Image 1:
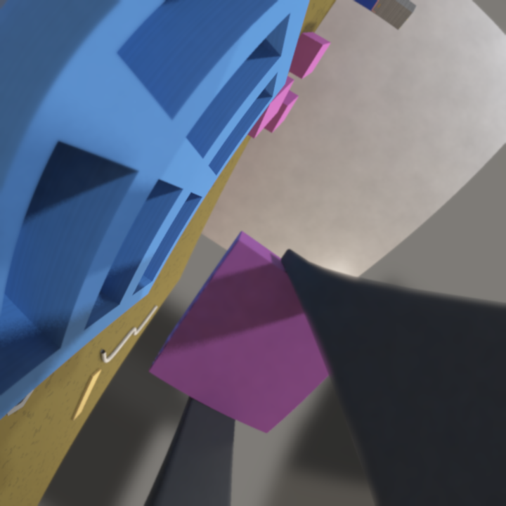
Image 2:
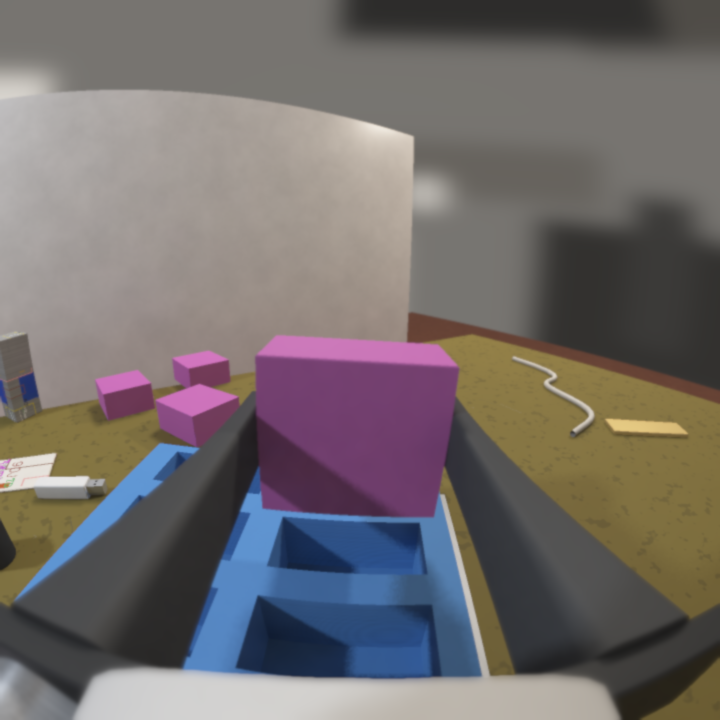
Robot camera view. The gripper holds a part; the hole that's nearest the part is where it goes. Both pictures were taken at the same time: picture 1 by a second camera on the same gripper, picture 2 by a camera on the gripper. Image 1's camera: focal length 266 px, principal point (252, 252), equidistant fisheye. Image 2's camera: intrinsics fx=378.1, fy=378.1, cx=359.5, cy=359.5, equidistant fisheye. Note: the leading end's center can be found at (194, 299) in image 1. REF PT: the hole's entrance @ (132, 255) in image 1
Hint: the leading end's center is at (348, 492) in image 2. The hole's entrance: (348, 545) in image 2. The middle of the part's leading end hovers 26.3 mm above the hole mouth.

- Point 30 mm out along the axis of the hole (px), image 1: (204, 303)
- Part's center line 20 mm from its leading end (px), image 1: (244, 331)
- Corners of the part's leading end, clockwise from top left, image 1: (241, 230), (238, 239), (148, 371), (168, 336)
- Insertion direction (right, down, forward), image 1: [-0.84, -0.54, -0.09]
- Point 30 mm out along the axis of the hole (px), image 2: (349, 480)
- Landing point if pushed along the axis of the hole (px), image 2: (348, 548)
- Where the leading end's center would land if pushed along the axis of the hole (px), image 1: (130, 256)

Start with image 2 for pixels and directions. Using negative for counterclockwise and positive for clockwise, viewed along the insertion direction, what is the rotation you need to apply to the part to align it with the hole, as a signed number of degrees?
+2°

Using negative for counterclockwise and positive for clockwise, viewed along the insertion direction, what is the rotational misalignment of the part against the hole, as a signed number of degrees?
-2°

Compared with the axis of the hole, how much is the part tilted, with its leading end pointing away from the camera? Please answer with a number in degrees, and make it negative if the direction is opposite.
-1

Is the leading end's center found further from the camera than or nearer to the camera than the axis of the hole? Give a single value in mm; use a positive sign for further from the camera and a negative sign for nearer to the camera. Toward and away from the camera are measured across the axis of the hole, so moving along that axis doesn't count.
-1.6

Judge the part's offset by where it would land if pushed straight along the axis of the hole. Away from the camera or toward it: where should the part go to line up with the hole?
Away from it

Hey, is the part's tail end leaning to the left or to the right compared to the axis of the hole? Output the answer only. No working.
Right

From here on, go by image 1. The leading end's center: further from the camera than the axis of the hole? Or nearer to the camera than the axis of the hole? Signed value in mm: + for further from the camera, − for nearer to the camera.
-1.6
